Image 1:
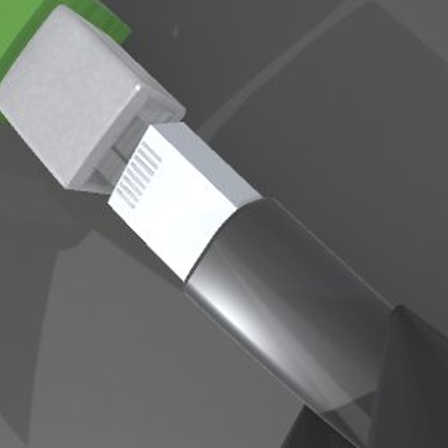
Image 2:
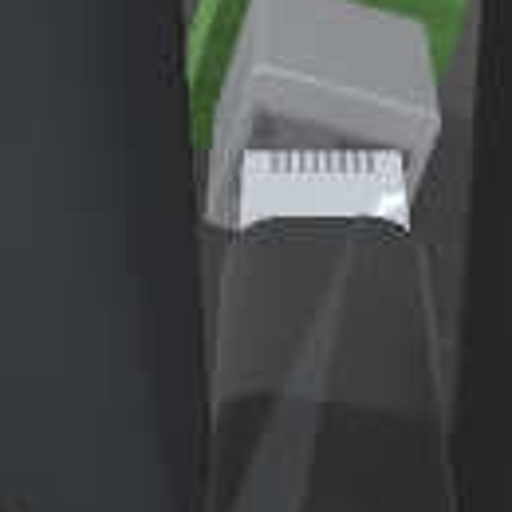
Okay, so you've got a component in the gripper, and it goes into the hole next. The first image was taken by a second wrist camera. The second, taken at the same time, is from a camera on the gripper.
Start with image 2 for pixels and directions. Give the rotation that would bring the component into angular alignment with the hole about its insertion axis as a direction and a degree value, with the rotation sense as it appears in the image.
clockwise 17 deg
